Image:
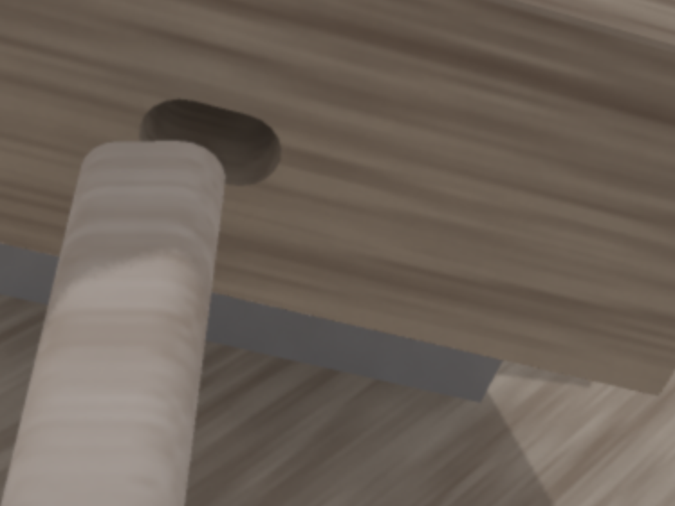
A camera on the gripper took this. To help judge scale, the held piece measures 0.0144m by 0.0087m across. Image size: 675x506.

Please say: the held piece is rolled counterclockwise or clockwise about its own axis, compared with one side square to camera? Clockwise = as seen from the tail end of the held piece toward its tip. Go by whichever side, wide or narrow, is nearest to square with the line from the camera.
Counterclockwise
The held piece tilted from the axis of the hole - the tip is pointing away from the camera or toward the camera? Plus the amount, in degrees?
0 deg
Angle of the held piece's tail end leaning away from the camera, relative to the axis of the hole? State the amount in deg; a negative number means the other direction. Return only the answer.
0
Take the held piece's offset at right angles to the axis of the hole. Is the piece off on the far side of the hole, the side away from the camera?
No
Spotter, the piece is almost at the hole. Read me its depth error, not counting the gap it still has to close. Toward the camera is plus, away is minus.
+3 mm
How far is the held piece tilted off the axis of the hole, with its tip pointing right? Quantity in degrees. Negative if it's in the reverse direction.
0
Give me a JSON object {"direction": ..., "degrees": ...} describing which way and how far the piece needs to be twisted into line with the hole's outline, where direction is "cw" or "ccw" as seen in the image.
{"direction": "cw", "degrees": 18}
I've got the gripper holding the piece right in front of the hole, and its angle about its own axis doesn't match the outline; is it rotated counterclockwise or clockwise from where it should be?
It's rotated 18° counterclockwise from where it should be.
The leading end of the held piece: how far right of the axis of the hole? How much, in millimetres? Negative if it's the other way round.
-5
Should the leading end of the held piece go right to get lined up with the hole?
Yes
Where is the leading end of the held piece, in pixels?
[153, 177]
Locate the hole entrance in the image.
[210, 143]
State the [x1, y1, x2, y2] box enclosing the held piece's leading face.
[81, 141, 224, 211]
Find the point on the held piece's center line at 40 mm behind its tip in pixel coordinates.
[97, 483]
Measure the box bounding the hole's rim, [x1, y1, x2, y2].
[139, 98, 281, 186]
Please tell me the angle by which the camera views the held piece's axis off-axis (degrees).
38 deg
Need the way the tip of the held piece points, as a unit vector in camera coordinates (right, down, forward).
[0.02, -0.72, 0.70]
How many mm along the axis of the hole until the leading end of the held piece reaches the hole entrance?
11 mm
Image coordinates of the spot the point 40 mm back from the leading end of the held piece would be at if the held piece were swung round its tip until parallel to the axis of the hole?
[97, 483]
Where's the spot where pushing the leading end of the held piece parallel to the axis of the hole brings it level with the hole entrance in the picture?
[164, 113]
